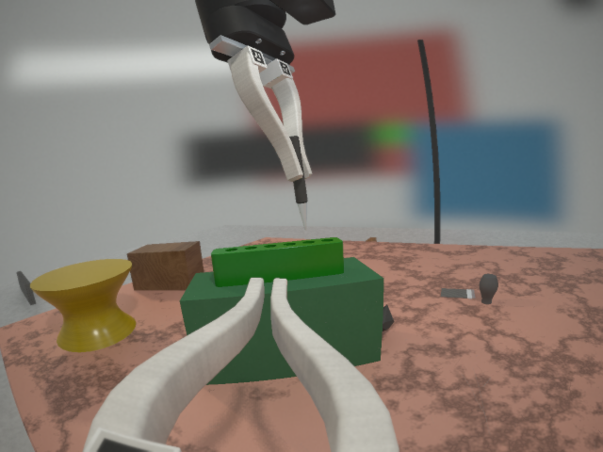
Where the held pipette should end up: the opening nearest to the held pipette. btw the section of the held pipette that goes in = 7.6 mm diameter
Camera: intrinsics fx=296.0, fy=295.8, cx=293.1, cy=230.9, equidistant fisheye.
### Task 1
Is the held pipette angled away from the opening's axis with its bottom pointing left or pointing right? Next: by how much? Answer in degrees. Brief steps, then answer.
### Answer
Bottom at [305, 230]
50 mm back along its center line: [296, 164]
If it were straight, that would be at [301, 164]
The difference has a component of 4.5 px left
At about 1.34 px/mm, that's 4.5 / 1.34 = 3.4 mm
Its back end leans asin(3.4 / 50) = 4° that way, so its bottom points right
Final answer: Right, 4 degrees
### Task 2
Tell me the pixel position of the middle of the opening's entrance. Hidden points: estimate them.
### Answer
[308, 242]
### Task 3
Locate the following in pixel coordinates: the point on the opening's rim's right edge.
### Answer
[314, 241]
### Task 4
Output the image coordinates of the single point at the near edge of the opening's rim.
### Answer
[308, 243]
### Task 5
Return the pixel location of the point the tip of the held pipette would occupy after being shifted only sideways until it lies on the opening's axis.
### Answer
[307, 230]
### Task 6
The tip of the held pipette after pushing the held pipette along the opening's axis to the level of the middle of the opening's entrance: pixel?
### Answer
[306, 242]
